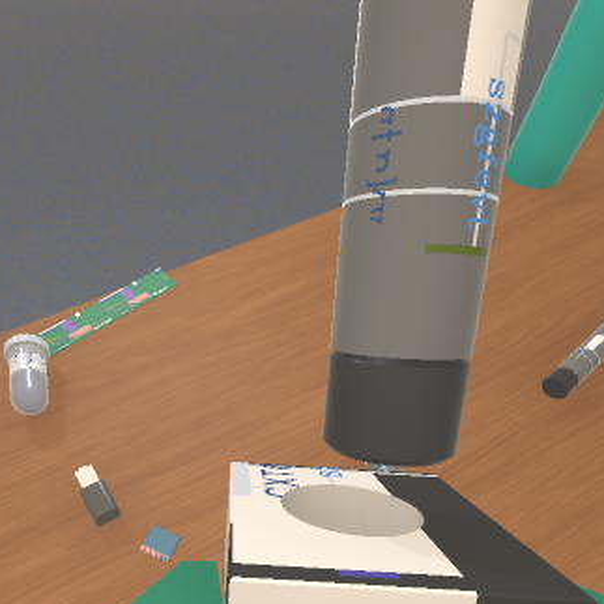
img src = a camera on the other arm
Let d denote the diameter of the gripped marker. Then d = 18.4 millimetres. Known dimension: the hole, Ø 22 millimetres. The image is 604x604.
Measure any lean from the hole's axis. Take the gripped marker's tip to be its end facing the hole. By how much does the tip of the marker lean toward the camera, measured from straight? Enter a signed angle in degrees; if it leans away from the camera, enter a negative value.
-2.5°
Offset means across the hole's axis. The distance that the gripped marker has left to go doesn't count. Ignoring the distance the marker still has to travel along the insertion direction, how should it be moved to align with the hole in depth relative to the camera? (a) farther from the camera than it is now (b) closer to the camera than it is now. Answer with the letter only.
a
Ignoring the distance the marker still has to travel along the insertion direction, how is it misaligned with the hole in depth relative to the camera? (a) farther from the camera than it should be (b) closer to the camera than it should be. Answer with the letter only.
b
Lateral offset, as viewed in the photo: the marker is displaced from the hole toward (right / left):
Right
